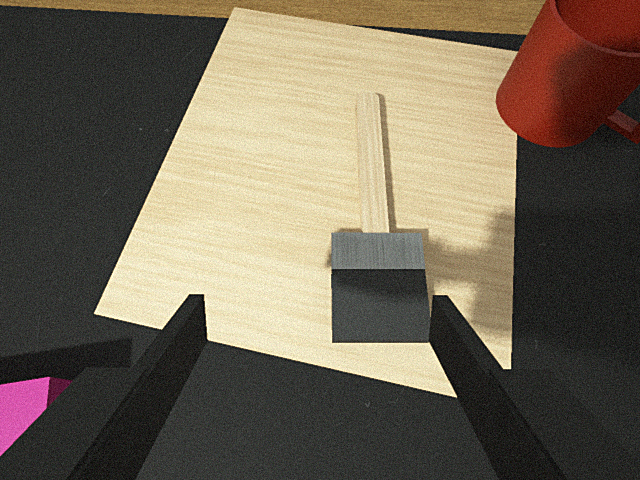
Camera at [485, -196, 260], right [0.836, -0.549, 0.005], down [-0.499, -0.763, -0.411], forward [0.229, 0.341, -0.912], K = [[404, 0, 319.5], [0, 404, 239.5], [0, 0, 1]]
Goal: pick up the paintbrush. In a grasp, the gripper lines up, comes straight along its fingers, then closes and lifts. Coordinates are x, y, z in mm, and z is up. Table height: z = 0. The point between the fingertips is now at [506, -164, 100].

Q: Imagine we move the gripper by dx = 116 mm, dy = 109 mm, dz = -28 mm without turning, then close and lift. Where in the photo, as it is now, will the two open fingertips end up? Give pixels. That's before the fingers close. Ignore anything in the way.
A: [306, 80] and [450, 81]

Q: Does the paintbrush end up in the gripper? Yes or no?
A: No
